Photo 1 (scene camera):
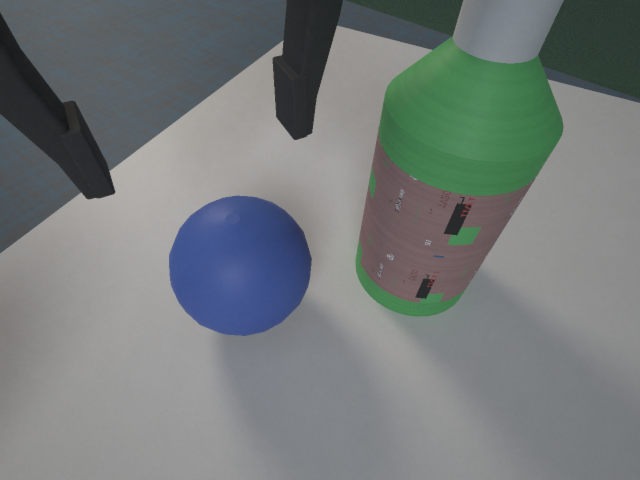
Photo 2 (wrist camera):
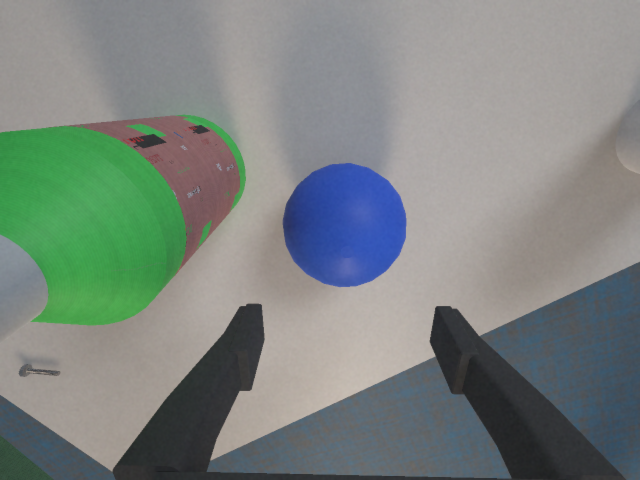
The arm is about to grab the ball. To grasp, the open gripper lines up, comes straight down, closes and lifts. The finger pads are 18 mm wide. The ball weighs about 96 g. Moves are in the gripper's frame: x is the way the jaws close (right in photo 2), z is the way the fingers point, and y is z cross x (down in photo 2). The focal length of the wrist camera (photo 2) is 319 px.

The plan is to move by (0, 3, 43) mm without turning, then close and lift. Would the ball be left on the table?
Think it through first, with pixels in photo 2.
Open fingertips: (278, 279) and (409, 280)
Their height above the table: 39 mm
Way in: clear.
The fingers overlap it by 19 mm from their tips.
They meet a corner or a slope.
That's too steep for friction to hold.
Answer: Yes
